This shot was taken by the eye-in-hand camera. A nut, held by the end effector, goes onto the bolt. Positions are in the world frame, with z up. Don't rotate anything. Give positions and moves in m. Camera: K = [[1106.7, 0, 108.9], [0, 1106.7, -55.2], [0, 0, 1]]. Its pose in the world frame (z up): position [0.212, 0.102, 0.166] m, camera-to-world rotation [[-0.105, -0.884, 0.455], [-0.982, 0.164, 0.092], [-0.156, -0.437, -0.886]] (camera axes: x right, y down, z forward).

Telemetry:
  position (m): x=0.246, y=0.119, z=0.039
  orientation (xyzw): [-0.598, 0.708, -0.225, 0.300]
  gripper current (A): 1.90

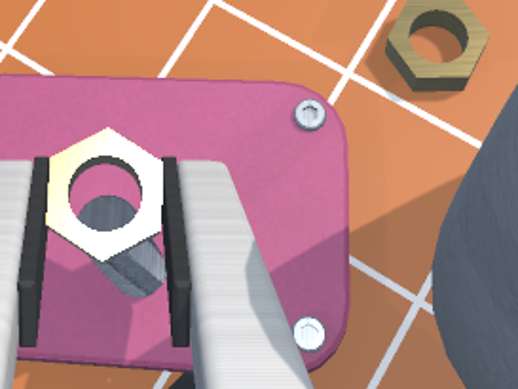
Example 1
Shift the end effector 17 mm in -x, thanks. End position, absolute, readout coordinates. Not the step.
x=0.229, y=0.119, z=0.039
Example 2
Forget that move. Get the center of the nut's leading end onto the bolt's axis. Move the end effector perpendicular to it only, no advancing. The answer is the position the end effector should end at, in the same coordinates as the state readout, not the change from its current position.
x=0.243, y=0.119, z=0.039
